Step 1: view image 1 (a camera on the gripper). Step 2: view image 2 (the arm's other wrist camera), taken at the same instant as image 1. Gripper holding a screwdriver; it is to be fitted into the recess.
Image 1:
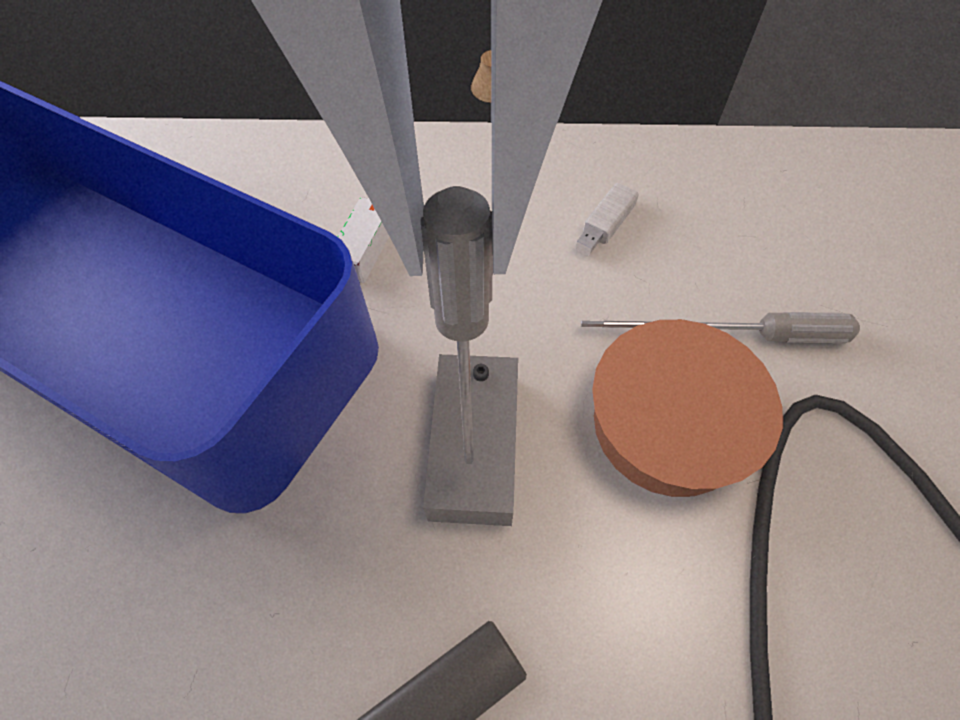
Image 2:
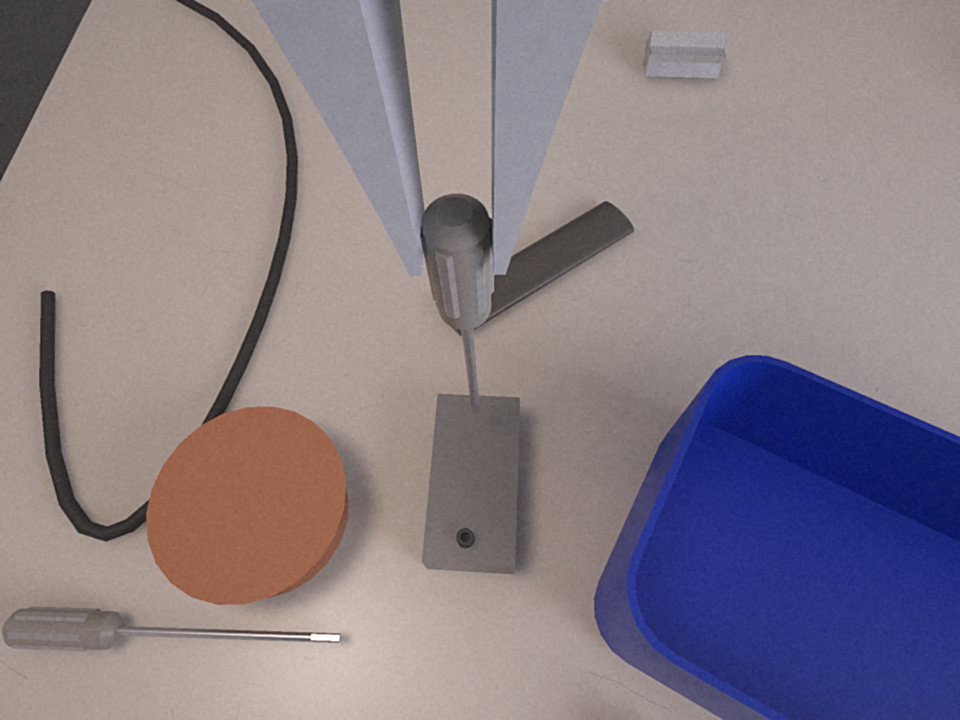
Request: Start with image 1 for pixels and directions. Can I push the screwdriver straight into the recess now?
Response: No. Tilt the screwdriver's tail end 4° toward the viewer, pivoting on its leading end. Turn it 4° clockwise, as seen from its tail end. Shift the screwdriver 6.0 mm to the right and 41.7 mm away from the viewer. Then push it straight in.
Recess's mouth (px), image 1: (480, 370)
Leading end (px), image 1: (469, 460)
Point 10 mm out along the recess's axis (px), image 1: (480, 358)
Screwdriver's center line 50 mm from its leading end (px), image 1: (465, 388)
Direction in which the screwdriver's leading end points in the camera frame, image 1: [0.01, 0.55, 0.84]
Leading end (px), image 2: (475, 409)
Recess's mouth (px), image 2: (465, 537)
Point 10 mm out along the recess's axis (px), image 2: (464, 531)
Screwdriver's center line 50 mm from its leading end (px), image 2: (470, 357)
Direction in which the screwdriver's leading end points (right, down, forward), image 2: [0.03, 0.38, 0.92]
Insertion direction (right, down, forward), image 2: [0.03, 0.45, 0.89]
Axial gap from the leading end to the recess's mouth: 13.2 mm
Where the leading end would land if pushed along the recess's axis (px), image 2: (476, 422)
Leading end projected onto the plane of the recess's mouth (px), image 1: (470, 472)
